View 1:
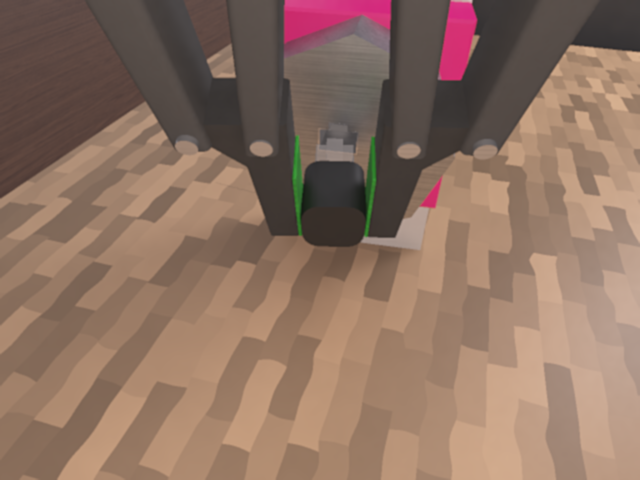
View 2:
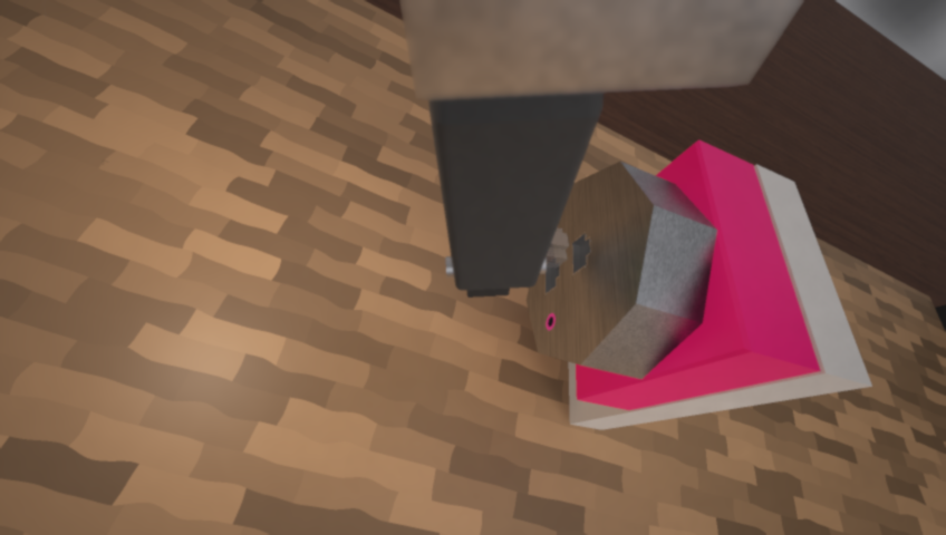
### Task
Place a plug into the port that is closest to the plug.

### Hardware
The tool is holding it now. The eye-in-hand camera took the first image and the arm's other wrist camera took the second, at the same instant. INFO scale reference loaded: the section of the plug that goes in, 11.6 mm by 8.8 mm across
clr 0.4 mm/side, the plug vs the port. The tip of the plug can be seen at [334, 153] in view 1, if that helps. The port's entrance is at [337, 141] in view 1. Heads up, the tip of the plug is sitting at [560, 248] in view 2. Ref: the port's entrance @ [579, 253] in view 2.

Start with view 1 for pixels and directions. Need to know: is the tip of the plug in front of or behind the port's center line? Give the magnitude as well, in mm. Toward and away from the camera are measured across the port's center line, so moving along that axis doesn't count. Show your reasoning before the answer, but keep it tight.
View 1: tip at [334, 153], port at [337, 141]
View 2: tip at [560, 248], port at [579, 253]
Let g be the gap along the axis, d the offset away from view 1's camera, and s the offset to the right in view 1
s ≈ 0.2 mm
In view 1 it looks 3.9 mm out along the axis: 0.47 g + 0.88 d = 3.9
In view 2 it looks 6.5 mm out along the axis: 0.87 g + 0.45 d - 0.21 s = 6.5
Solving: g = 7.2 mm, d = 0.6 mm
Answer: Behind, 0.6 mm
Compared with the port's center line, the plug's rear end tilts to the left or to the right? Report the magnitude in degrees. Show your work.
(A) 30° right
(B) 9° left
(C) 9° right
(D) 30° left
Tip at [334, 153]
30 mm back along its center line: [333, 212]
If it were straight, that would be at [318, 206]
The difference has a component of 16.6 px to the right
At about 3.69 px/mm, that's 16.6 / 3.69 = 4.5 mm
Its rear end leans asin(4.5 / 30) = 9° that way, so its tip points to the left
Answer: C
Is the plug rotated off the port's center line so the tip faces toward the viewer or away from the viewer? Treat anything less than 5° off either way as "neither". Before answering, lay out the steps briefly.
Tip at [334, 153]
30 mm back along its center line: [333, 212]
If it were straight, that would be at [318, 206]
The difference has a component of 2.1 px away from the viewer
At about 3.0 px/mm, that's 2.1 / 3.0 = 0.7 mm
Its rear end leans asin(0.7 / 30) = 1° that way, so its tip points toward the viewer
Answer: neither
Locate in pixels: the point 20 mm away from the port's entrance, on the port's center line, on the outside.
[328, 172]
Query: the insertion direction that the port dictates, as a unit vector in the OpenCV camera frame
[0.17, -0.61, 0.77]
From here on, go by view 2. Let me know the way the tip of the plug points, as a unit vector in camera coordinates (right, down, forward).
[0.94, 0.11, 0.31]
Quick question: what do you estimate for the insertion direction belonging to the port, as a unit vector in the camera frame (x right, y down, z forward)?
[0.92, 0.26, 0.29]
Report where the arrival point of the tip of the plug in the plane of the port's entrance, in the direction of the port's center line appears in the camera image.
[578, 254]
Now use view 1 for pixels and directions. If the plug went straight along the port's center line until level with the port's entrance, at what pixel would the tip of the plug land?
[337, 143]
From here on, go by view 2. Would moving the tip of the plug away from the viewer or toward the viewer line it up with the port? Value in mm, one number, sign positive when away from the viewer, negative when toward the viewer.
-0.5
